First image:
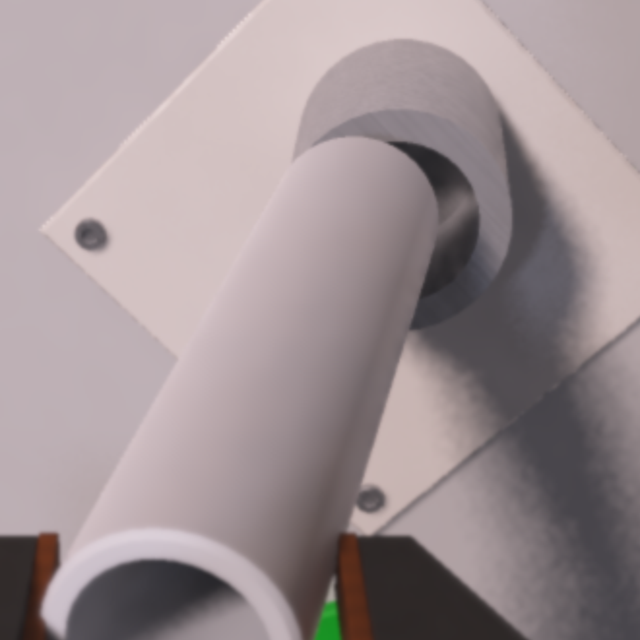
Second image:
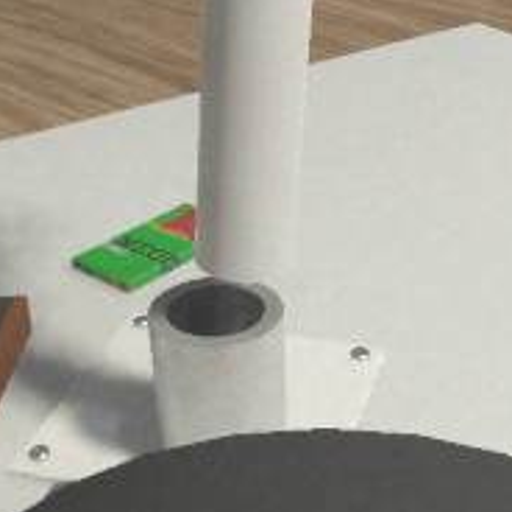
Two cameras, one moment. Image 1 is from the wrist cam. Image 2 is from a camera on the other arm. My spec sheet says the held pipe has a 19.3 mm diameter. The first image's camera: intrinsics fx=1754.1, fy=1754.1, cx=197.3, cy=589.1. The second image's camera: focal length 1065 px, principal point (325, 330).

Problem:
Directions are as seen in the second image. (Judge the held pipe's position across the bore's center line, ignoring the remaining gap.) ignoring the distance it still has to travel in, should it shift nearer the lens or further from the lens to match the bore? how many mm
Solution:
further from the lens, 2 mm
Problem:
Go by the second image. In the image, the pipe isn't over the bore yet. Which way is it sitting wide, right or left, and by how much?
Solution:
Right, 6 mm
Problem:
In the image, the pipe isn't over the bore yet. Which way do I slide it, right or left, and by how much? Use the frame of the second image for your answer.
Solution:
Left, 6 mm
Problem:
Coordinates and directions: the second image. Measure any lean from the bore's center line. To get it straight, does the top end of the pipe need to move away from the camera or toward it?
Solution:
Toward
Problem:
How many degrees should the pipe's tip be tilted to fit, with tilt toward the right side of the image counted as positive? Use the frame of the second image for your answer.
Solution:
5.5°
